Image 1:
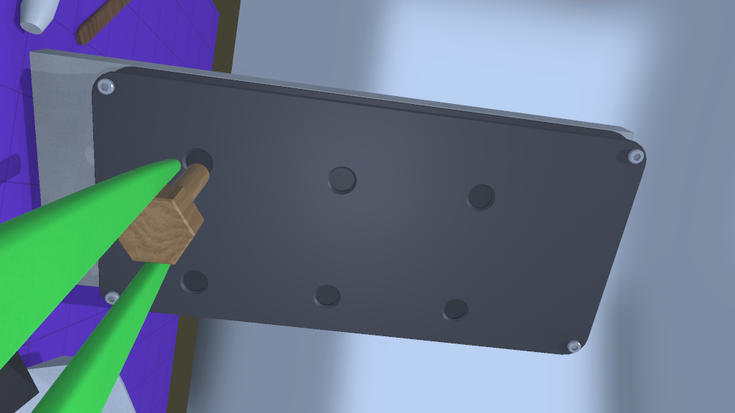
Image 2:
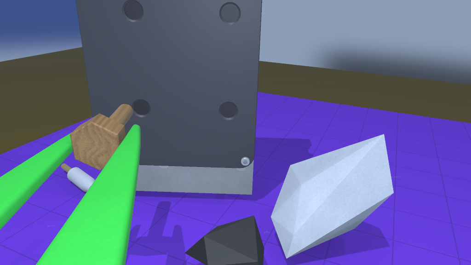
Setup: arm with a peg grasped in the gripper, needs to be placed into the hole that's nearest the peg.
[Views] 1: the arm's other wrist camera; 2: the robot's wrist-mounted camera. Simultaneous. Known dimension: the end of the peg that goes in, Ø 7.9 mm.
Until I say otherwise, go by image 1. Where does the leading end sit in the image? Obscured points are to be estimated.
[198, 173]
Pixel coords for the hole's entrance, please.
[197, 162]
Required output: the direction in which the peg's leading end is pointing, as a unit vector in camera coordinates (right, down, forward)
[-0.01, -0.38, 0.92]
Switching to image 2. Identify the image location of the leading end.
[126, 110]
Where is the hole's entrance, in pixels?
[141, 108]
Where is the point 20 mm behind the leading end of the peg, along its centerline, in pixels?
[114, 124]
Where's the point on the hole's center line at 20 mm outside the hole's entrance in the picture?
[130, 120]
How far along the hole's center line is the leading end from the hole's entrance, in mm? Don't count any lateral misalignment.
18 mm
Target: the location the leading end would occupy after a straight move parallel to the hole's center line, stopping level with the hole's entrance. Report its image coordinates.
[136, 99]
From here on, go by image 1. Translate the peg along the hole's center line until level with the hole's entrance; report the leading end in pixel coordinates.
[211, 158]
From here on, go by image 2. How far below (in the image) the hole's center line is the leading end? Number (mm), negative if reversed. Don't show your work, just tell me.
-5
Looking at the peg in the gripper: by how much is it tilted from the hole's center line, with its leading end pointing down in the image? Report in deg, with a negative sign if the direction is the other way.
-0.3
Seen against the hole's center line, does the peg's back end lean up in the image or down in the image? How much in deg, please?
0.3° down
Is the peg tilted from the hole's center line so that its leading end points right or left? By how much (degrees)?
2.1° left
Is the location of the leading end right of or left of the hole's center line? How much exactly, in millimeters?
2 mm left
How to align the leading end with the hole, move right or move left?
Right
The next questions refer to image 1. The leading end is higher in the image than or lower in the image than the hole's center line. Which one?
Higher
